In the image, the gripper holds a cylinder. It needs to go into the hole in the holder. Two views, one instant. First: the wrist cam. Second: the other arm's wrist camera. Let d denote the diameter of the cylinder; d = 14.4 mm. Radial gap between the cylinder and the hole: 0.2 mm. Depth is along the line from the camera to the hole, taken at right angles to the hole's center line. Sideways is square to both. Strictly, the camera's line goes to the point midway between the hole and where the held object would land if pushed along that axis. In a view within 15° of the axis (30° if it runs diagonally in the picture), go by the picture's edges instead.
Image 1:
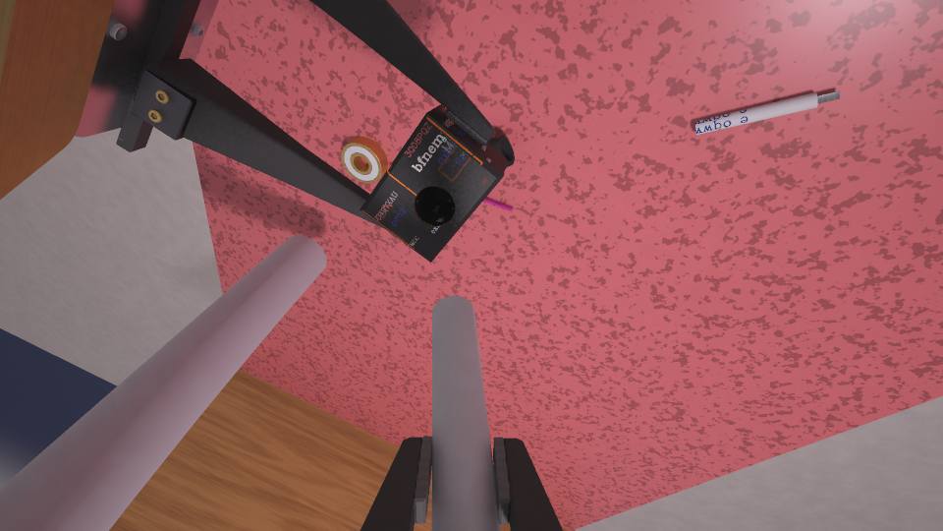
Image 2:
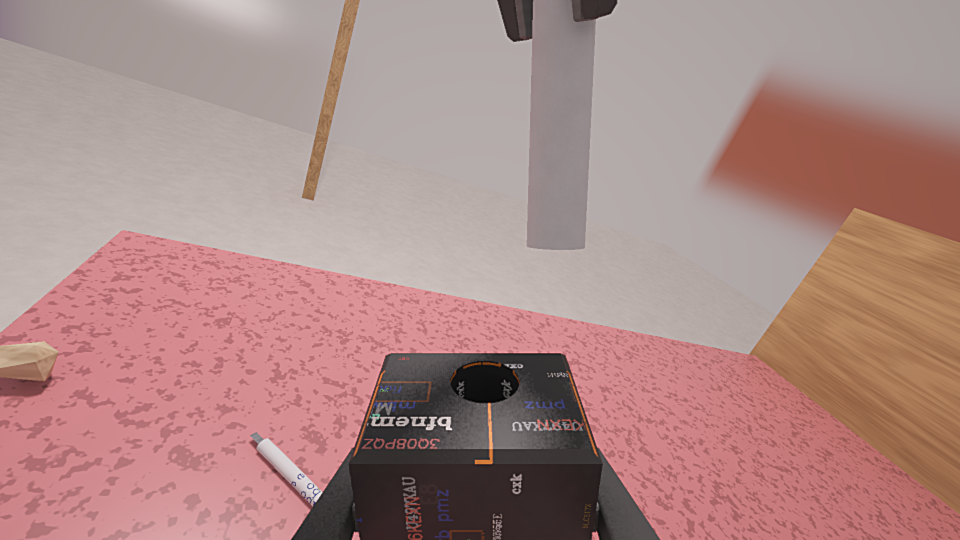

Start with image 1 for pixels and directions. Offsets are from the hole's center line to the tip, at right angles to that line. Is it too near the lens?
No
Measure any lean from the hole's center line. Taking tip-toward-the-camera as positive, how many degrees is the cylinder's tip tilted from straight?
5 degrees
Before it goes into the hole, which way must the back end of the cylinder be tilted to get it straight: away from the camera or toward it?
The back end must be tilted 5° toward the camera.
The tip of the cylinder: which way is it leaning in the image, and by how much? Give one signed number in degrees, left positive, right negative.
13°
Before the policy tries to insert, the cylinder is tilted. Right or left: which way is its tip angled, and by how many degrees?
Left, 13 degrees
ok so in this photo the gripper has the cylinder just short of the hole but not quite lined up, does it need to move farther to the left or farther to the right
farther to the left
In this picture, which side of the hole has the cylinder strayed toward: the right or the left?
It has strayed toward the right.
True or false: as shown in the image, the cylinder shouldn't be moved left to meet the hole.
False
